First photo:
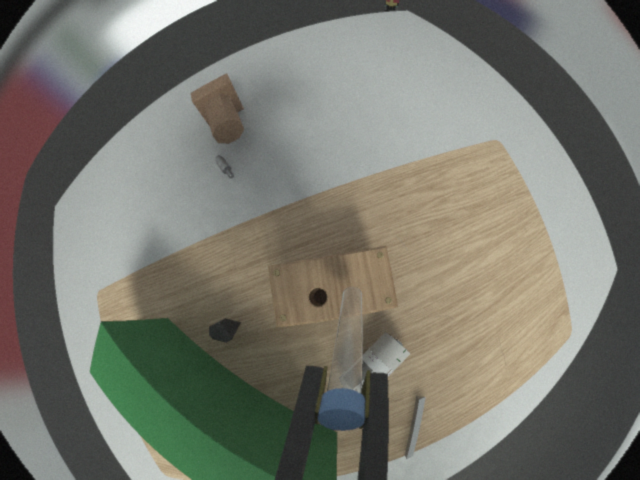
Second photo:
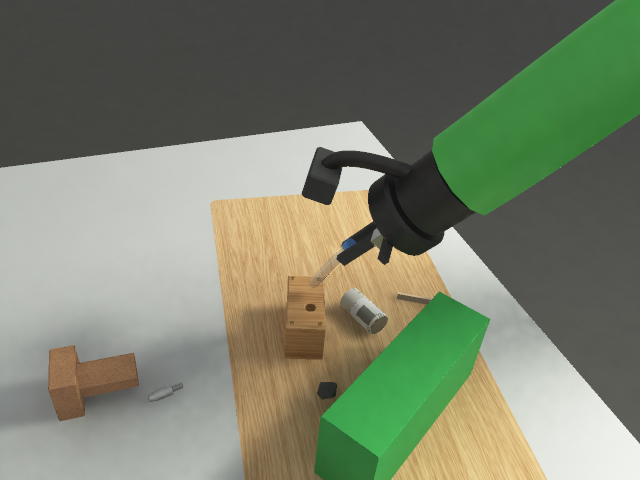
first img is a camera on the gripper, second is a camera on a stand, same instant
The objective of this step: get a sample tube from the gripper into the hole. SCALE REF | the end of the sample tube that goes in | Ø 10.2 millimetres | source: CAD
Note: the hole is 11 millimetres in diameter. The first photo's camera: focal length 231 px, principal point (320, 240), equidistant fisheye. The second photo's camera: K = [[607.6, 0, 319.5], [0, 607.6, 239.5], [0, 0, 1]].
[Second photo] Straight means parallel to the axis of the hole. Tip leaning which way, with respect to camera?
Away from the camera.
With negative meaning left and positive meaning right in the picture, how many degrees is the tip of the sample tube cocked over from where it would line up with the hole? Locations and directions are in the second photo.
-27°
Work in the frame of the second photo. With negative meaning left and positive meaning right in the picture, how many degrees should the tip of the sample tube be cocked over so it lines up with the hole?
27°
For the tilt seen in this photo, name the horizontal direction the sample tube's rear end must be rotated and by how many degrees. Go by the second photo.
Left, 27°
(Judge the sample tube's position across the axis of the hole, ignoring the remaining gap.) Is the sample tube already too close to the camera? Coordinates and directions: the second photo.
No
